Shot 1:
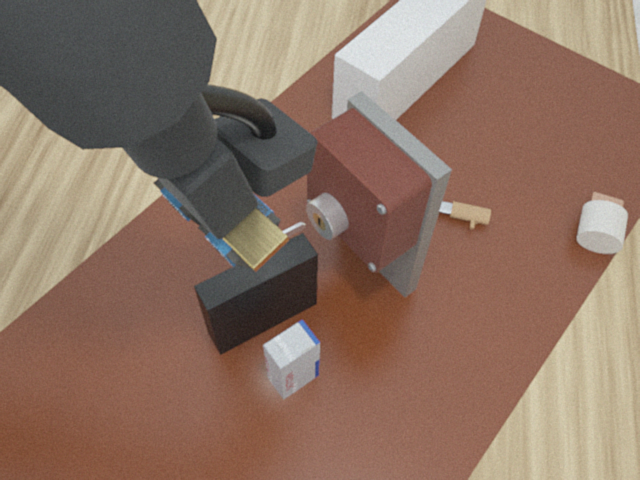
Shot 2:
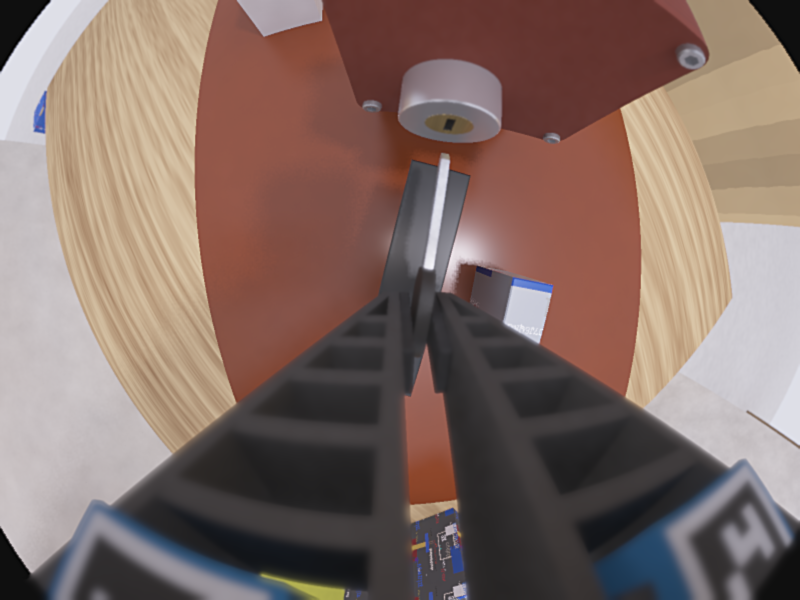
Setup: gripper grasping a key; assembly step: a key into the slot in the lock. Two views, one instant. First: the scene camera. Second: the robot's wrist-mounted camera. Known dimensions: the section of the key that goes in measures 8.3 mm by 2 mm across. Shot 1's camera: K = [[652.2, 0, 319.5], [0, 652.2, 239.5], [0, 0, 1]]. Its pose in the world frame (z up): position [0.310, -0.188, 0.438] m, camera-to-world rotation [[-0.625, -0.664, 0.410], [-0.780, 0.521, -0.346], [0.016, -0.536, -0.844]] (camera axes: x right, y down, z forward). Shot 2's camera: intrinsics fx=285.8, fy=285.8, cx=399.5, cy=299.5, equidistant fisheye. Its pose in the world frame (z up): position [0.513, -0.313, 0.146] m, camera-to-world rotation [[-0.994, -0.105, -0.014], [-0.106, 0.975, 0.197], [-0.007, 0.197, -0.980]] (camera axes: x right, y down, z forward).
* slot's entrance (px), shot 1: (319, 221)
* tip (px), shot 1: (304, 225)
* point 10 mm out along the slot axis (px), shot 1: (307, 229)
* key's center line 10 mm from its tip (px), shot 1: (292, 231)
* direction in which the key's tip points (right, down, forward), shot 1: [0.81, -0.43, 0.40]
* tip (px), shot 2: (444, 155)
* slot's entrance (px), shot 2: (449, 124)
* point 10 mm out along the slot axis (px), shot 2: (446, 155)
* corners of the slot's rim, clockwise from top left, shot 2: (447, 118), (456, 119), (451, 131), (442, 129)
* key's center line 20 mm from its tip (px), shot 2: (433, 226)
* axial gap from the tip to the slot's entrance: 11.8 mm
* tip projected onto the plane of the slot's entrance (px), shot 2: (447, 117)
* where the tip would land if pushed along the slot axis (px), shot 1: (318, 216)
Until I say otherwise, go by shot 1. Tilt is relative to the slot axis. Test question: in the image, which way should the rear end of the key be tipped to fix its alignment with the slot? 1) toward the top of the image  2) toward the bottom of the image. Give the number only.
2
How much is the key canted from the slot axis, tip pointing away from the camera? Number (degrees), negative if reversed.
3
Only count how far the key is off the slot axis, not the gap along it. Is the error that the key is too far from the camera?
No
